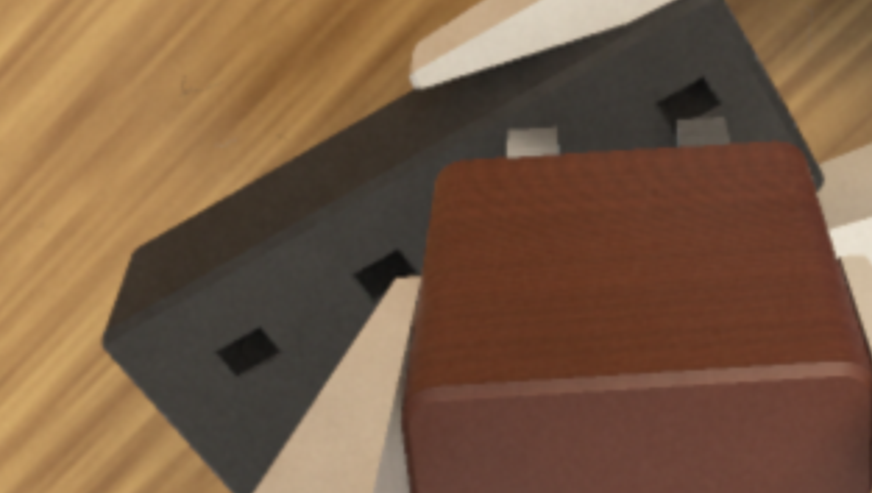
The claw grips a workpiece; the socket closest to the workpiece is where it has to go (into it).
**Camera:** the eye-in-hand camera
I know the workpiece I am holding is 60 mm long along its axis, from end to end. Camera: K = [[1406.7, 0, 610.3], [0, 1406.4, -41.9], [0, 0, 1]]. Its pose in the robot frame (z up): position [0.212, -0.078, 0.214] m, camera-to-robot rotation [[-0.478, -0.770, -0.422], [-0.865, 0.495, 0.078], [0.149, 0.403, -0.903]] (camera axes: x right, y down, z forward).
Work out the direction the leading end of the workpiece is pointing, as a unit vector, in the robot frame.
[-0.08, -0.09, -0.99]
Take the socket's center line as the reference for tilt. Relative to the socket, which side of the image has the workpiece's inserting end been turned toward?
Right
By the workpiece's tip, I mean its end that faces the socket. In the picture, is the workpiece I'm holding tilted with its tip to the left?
No
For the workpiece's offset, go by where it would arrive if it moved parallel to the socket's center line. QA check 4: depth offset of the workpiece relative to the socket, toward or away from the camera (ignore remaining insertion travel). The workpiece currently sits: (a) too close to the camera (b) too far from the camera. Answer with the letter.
a
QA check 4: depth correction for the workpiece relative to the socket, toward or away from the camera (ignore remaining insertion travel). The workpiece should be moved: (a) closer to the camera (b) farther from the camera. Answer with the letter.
b
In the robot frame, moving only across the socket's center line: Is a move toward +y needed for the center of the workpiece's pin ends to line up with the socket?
yes
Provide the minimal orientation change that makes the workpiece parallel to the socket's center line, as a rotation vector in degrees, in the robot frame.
[5, -1, 0]
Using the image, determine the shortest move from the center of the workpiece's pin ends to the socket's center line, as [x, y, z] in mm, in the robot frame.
[-2.2, 1.0, 0.1]
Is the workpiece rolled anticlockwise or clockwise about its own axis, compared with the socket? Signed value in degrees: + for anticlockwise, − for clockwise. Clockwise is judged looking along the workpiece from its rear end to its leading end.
-26
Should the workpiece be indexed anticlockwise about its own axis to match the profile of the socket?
yes
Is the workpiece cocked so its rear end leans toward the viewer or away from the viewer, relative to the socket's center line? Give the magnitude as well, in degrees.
away, 1 deg
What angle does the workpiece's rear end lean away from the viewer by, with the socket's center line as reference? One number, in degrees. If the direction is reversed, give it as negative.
1
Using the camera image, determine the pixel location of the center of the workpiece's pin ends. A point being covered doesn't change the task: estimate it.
(617, 135)
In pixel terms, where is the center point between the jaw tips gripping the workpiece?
(631, 296)
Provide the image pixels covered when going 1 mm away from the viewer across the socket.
6.6
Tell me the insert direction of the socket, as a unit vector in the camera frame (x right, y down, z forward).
[-0.12, -0.35, 0.93]
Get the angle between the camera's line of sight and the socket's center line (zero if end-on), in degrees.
29 deg
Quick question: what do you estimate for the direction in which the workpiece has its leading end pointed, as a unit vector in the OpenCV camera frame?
[-0.04, -0.39, 0.92]
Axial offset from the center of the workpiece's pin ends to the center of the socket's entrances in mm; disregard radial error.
1.4 mm
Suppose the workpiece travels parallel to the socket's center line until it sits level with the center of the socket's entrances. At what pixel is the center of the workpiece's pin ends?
(615, 130)
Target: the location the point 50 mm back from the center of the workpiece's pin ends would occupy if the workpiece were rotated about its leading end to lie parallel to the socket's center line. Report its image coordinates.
(680, 371)
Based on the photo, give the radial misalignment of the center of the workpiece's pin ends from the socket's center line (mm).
2.4 mm
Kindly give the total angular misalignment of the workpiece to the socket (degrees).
5 deg
